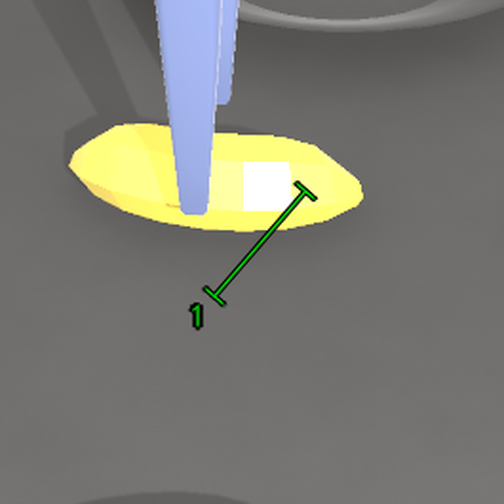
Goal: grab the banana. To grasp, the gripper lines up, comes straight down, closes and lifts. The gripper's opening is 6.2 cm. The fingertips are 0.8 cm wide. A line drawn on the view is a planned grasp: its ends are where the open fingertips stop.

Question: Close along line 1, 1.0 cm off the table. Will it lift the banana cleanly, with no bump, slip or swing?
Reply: No.
